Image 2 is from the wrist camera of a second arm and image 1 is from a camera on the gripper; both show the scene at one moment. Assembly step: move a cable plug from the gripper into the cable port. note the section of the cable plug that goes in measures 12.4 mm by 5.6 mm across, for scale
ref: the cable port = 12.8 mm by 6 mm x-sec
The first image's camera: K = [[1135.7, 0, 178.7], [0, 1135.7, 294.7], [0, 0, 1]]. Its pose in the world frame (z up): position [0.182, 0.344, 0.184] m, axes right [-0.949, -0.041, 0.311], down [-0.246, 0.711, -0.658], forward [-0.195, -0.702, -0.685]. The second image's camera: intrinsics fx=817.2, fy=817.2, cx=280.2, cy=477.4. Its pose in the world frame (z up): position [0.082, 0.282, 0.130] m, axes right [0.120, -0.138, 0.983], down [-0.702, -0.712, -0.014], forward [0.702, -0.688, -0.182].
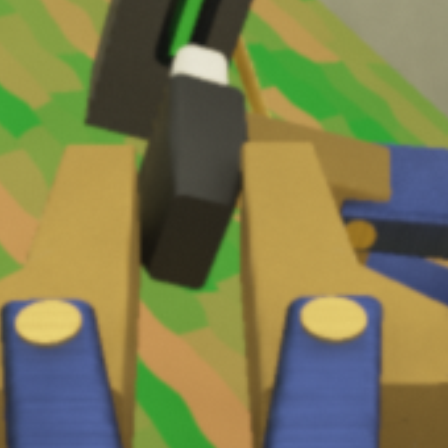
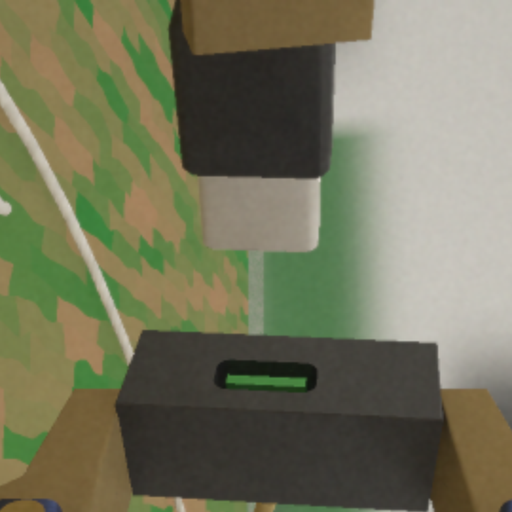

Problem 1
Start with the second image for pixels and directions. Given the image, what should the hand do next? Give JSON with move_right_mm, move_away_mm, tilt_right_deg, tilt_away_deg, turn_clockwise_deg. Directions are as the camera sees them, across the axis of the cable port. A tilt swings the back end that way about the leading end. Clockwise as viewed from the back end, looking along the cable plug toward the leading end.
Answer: {"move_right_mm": 0.0, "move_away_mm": 0.0, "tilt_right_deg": 0, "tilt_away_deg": 0, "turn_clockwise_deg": 0}
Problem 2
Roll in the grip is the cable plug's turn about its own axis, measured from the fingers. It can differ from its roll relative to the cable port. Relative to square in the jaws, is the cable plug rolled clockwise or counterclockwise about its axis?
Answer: Clockwise
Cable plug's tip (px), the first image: (188, 97)
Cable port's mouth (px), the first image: (187, 23)
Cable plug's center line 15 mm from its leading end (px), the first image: (189, 169)
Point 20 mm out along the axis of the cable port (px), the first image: (188, 102)
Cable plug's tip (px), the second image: (261, 238)
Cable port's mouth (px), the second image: (265, 375)
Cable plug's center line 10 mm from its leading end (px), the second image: (258, 147)
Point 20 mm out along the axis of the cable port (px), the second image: (261, 227)
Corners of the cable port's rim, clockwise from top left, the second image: (218, 358), (318, 363), (315, 393), (211, 388)
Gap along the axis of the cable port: 0.0187 m
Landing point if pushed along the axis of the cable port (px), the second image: (265, 375)
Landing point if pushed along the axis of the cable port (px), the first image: (187, 24)
